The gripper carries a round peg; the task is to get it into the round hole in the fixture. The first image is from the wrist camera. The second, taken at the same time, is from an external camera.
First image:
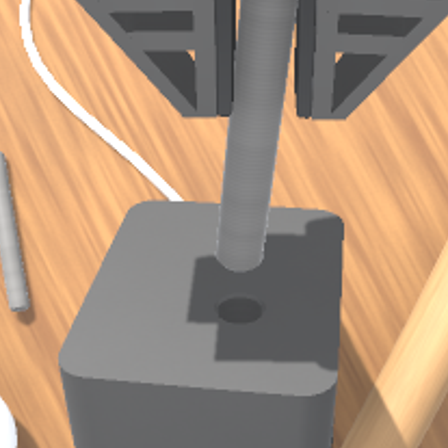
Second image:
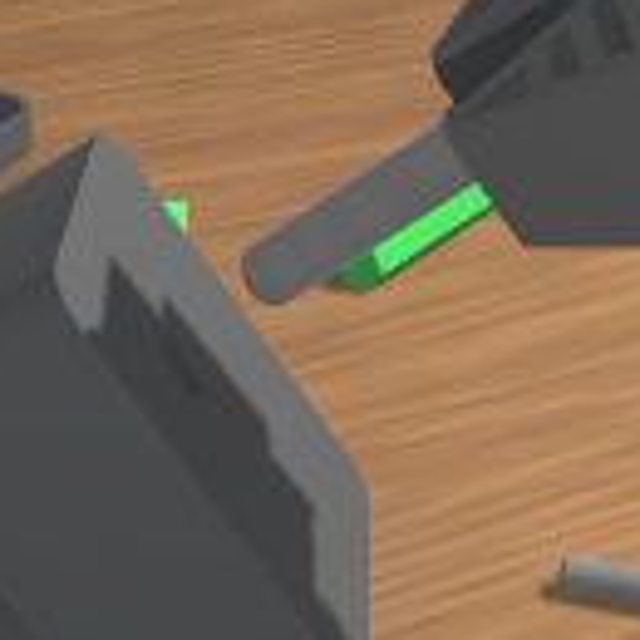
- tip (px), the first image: [238, 261]
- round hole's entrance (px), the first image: [239, 308]
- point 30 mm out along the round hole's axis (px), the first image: [240, 119]
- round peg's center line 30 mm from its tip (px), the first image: [262, 60]
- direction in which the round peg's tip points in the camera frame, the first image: [-0.10, 0.74, 0.66]
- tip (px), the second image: [255, 282]
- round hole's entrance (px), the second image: [184, 365]
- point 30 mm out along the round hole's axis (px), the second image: [457, 207]
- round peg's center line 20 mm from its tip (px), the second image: [430, 170]
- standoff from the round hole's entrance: 10 mm
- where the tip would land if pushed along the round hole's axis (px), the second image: [162, 337]
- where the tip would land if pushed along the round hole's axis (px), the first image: [238, 322]
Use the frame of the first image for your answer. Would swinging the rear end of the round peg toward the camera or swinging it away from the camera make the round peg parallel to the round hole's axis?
away
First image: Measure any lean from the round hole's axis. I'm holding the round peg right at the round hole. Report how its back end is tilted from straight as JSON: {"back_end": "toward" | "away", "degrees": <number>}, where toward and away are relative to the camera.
{"back_end": "toward", "degrees": 5}
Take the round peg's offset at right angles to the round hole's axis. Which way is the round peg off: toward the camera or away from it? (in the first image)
Toward the camera, 4 mm.
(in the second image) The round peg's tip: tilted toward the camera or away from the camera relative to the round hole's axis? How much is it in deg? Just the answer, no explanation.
away, 7°
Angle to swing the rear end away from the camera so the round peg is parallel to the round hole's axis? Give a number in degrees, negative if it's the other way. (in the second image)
+7
